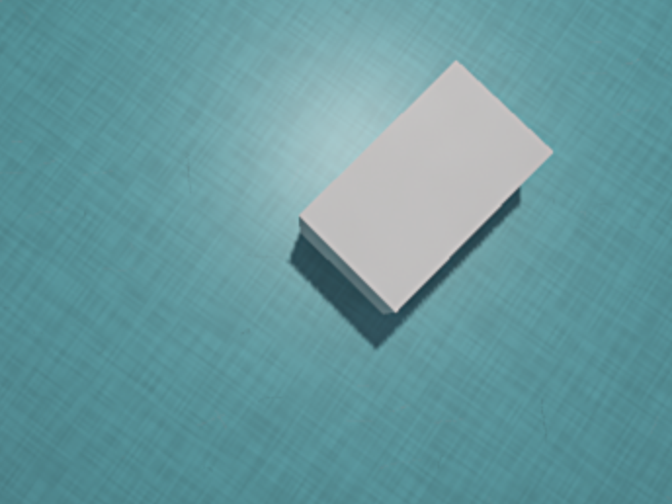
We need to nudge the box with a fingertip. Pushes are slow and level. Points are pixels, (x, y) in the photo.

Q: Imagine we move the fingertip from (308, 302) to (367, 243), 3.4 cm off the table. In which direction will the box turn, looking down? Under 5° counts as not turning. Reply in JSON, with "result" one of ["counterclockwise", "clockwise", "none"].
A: {"result": "none"}
